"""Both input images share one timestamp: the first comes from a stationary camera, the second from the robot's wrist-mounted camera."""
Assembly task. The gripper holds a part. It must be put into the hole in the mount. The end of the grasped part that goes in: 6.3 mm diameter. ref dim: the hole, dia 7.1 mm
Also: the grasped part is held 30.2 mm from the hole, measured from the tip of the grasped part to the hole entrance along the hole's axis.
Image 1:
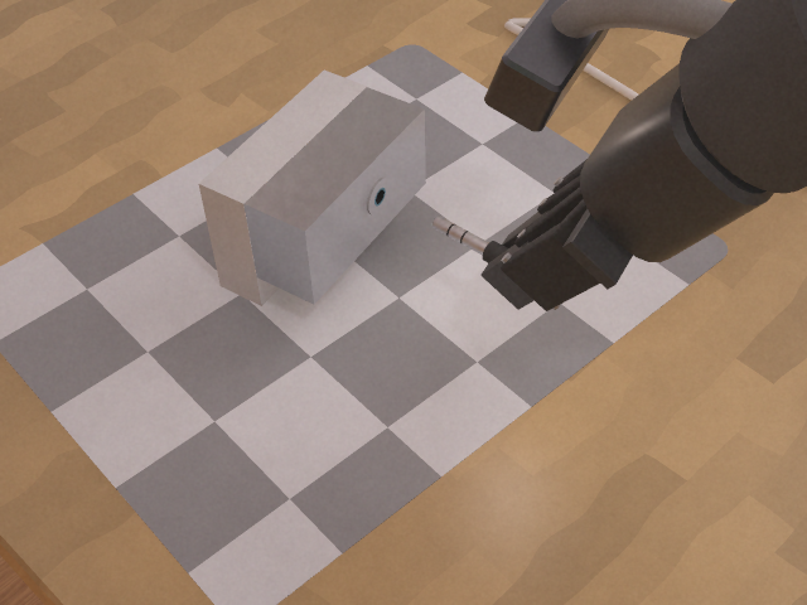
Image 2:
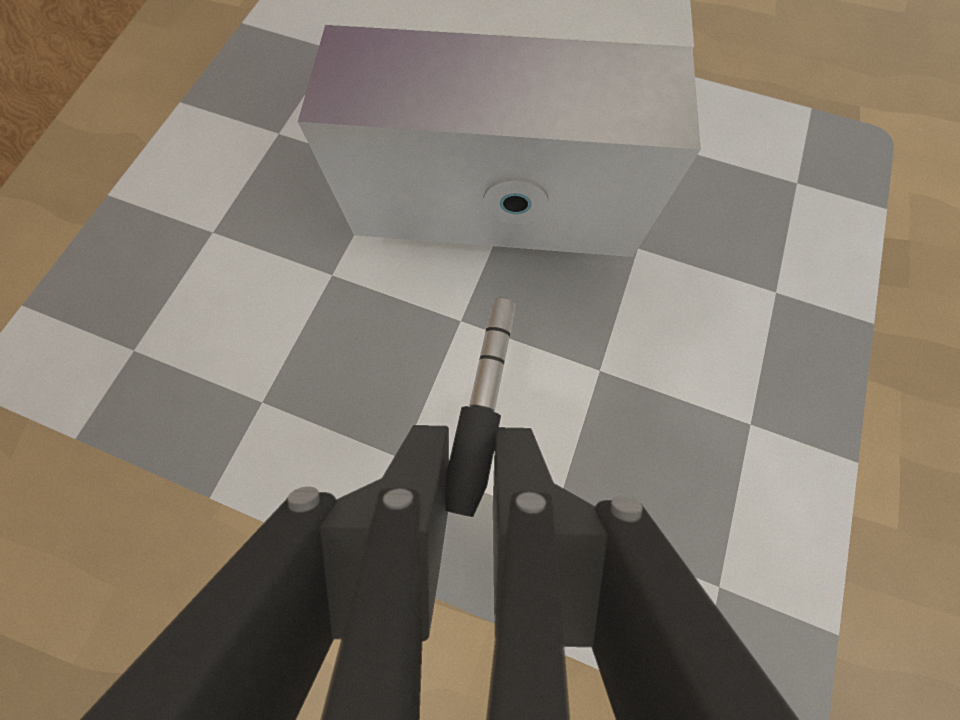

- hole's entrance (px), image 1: (380, 196)
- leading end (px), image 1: (435, 221)
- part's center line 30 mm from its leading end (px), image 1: (489, 250)
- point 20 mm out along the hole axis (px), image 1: (416, 212)
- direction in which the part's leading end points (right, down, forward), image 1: [-0.77, -0.46, 0.44]
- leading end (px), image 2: (504, 300)
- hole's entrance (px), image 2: (515, 204)
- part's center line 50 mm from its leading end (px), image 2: (462, 497)
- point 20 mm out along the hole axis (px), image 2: (510, 266)
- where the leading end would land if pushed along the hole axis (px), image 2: (512, 203)
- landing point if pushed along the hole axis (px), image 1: (379, 197)
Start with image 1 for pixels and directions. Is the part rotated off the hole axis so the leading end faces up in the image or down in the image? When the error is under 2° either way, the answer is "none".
up
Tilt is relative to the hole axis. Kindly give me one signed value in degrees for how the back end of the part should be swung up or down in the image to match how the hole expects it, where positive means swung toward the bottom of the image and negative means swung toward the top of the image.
-5°
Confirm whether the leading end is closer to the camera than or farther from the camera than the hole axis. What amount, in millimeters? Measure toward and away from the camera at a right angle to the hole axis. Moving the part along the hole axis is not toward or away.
closer, 0.6 mm
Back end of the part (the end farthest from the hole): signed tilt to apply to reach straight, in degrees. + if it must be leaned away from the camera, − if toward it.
4°
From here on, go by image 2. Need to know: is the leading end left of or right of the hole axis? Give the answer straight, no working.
left
